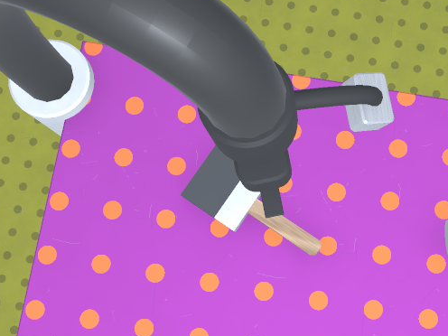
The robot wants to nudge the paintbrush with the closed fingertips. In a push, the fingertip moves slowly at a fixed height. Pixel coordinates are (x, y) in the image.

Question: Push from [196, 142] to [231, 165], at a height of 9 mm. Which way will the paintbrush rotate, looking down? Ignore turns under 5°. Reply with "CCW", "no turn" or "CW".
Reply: CW

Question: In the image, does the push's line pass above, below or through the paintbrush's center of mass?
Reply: Above it

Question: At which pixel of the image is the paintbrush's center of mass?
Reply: [244, 200]

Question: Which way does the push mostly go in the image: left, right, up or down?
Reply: right
